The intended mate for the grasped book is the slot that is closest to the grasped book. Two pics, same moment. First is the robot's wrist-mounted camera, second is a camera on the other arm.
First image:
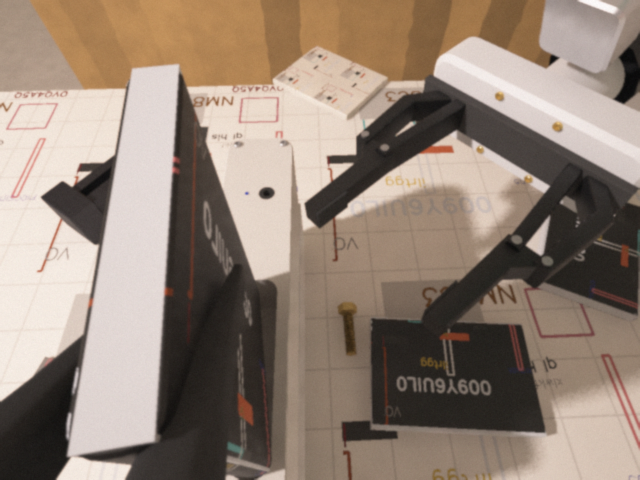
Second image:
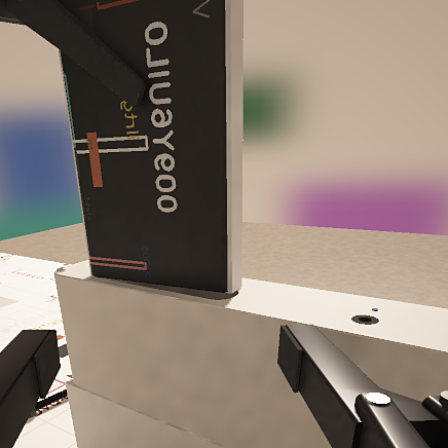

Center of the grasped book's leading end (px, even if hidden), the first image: (250, 369)
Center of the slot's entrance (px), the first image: (255, 366)
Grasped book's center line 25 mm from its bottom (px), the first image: (238, 351)
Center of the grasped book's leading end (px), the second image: (160, 280)
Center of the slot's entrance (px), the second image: (159, 282)
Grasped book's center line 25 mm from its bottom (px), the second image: (155, 223)
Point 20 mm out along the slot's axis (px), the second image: (155, 236)
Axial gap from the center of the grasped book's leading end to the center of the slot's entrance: 0.2 mm
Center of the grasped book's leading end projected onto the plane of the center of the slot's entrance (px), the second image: (160, 281)
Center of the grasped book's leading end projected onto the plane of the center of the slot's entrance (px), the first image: (250, 369)
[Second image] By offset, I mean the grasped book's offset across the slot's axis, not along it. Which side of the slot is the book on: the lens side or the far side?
the far side
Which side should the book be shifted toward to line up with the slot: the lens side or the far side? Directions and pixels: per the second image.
the lens side
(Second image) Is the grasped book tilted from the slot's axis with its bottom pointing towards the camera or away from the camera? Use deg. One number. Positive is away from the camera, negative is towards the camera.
0
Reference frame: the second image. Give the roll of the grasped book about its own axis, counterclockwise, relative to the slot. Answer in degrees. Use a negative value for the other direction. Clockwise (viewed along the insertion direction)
7
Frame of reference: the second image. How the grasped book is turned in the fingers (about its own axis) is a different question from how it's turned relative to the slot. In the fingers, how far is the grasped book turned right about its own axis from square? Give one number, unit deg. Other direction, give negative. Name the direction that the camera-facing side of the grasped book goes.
9
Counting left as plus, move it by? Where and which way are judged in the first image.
-1.9 mm
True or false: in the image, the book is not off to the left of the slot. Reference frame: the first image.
False
